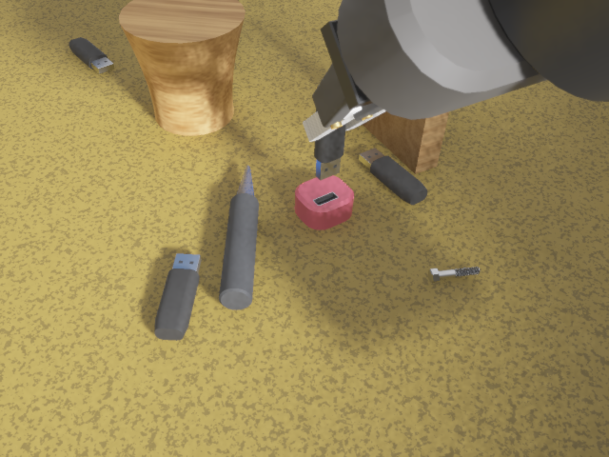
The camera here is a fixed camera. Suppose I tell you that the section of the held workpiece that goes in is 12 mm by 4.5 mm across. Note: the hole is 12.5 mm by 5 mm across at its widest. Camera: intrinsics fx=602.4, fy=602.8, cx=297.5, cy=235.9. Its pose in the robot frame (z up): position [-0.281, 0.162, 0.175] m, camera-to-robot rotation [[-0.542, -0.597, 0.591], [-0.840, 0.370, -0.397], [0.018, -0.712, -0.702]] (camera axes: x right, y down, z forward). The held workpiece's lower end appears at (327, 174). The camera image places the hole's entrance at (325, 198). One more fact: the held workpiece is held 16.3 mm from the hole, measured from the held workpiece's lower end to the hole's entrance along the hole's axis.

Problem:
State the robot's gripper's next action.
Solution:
It's lined up and straight, so guide it straight in.
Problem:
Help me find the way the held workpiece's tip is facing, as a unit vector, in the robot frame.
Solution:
[0.00, 0.00, -1.00]
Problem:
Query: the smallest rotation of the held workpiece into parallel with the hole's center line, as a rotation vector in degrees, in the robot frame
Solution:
[0, 0, 0]
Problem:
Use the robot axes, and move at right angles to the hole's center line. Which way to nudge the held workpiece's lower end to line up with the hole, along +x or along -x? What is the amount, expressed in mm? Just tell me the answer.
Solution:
0.2 mm +x
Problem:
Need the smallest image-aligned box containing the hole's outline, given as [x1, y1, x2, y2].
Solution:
[313, 192, 338, 205]
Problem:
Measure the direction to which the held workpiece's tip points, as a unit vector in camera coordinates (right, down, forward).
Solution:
[-0.01, 0.71, 0.70]
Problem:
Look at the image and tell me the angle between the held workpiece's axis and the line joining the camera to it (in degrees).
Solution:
51
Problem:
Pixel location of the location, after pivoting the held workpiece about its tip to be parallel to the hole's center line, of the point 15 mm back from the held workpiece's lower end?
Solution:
(329, 150)
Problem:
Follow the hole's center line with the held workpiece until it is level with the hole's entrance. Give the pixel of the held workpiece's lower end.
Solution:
(325, 199)
